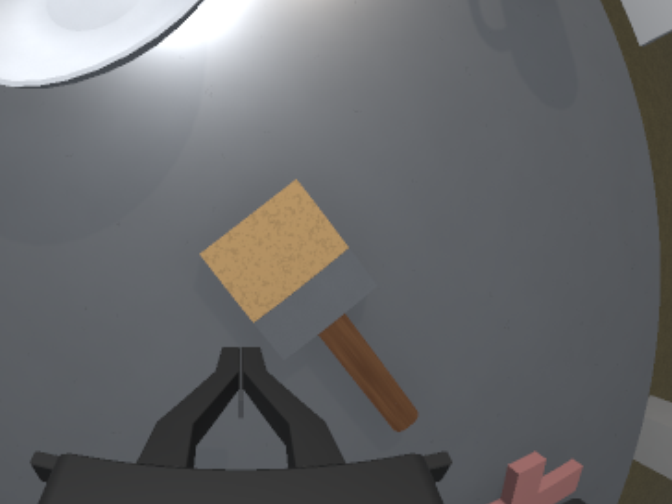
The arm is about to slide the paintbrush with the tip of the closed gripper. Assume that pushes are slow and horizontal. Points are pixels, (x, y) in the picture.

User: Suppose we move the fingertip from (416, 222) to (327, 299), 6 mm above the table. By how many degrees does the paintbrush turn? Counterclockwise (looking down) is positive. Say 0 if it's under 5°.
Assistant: 0
